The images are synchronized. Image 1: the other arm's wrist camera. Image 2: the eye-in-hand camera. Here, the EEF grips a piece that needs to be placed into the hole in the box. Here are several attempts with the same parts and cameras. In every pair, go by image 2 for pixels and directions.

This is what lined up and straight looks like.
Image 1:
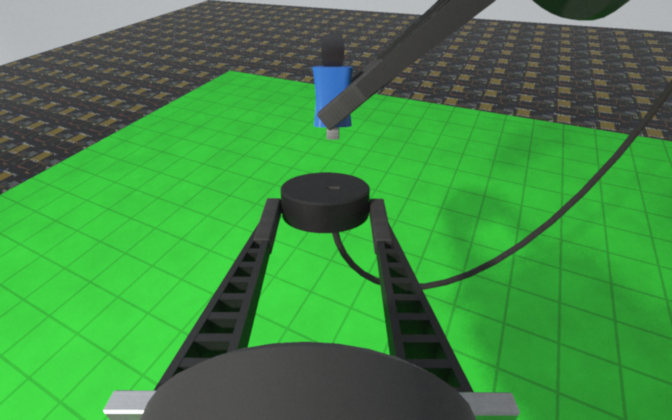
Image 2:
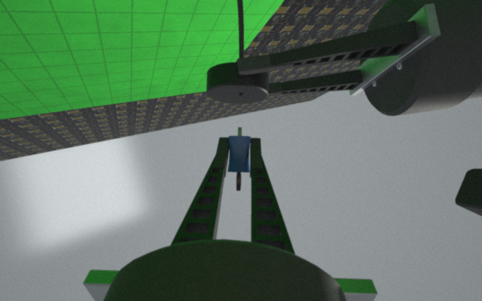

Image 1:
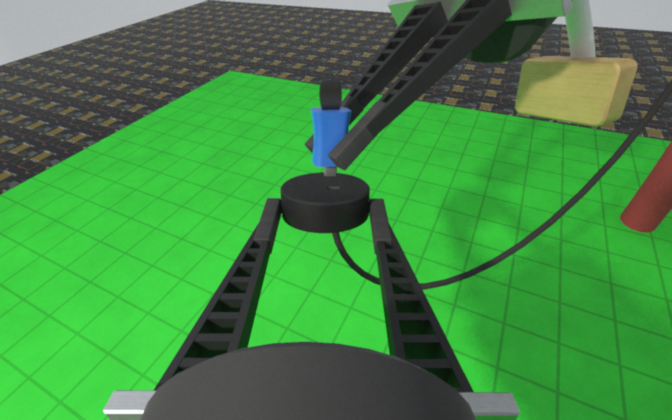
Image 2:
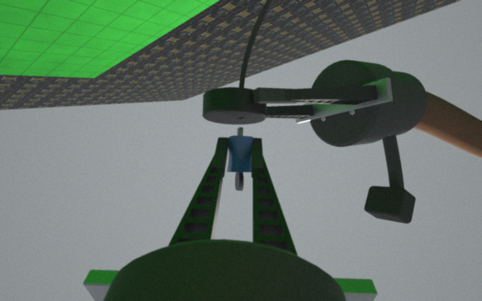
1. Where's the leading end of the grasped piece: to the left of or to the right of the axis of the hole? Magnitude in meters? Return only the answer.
0.000 m

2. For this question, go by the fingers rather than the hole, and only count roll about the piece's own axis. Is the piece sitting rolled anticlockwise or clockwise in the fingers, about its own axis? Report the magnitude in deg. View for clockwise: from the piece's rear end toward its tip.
Clockwise, 20°

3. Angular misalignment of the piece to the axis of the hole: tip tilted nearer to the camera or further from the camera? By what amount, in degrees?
0°

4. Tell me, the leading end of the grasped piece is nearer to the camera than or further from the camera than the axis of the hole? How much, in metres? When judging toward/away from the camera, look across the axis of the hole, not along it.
Further, 0.001 m

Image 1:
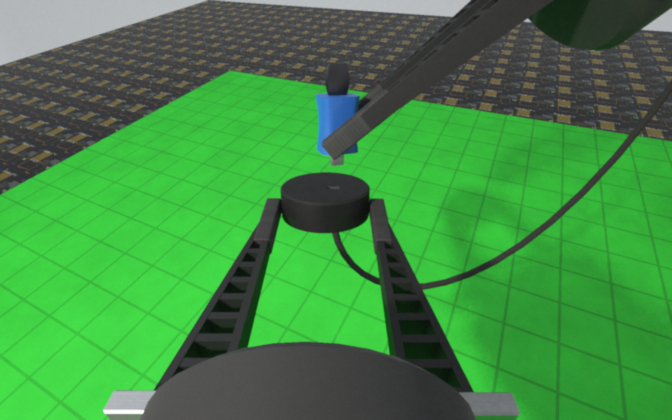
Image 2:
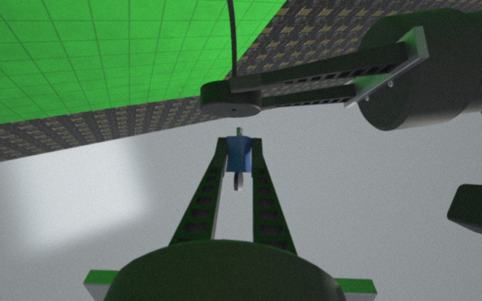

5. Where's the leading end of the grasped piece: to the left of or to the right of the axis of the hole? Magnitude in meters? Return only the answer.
Right, 0.005 m

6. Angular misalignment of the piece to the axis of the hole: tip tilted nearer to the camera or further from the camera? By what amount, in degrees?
0°

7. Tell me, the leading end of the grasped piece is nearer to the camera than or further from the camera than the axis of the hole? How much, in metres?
Nearer, 0.002 m

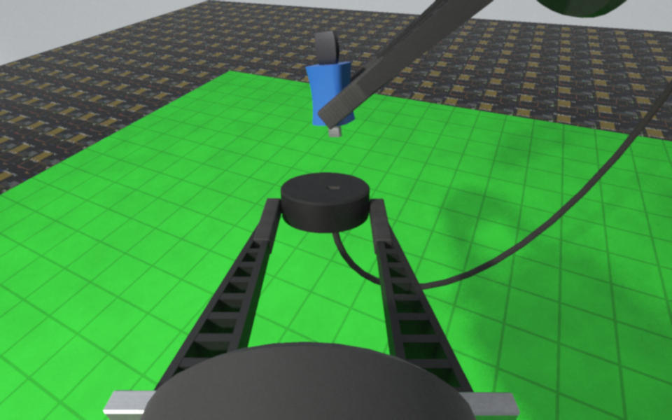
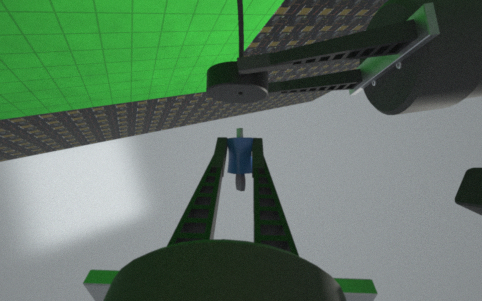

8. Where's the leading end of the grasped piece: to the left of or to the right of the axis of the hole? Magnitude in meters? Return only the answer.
0.000 m

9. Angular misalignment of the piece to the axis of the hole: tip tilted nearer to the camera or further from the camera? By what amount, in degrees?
Nearer, 5°

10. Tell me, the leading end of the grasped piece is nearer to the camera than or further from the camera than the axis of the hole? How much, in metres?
Nearer, 0.001 m
